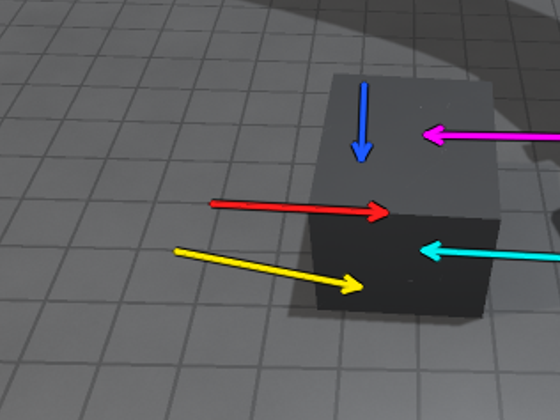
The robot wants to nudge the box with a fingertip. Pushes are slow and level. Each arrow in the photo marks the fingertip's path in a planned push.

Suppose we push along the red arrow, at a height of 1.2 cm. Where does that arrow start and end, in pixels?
From [212, 203] to [384, 212]

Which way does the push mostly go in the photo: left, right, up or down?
right

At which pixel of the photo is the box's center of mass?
[406, 193]

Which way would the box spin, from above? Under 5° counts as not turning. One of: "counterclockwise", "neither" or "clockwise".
neither
